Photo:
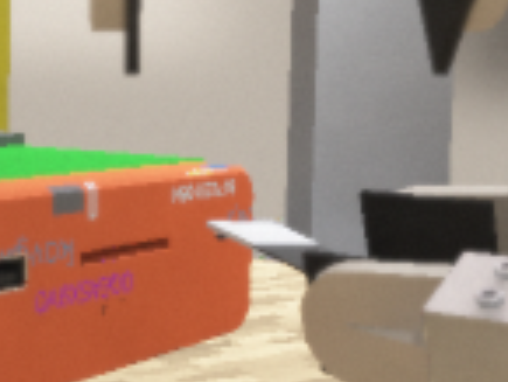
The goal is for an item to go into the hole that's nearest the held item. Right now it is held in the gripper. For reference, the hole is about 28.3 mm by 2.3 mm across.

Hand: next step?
Tilt the item's back end 18° up in the image and 4° closer to the camera, pivoting on its leading end. Turn it 7° counterclockwise, as seen from its back end. Shift the item 7.5 mm down in the image and 5.3 mm closer to the camera. Then push it straight in.
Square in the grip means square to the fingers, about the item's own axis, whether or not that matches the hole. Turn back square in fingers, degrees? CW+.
-28°
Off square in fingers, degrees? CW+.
+28°
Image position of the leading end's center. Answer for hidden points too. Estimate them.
(242, 224)
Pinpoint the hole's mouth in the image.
(128, 250)
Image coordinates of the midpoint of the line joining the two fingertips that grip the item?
(341, 279)
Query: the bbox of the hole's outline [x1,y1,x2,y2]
[82, 237, 169, 266]
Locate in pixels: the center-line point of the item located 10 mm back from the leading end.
(287, 246)
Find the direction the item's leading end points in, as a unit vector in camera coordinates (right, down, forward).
[-0.76, -0.37, 0.53]
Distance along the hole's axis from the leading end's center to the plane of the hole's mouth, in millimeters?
21.2 mm
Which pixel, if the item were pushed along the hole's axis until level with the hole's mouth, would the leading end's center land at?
(148, 214)
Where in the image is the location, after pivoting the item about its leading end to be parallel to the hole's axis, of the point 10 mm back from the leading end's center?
(290, 229)
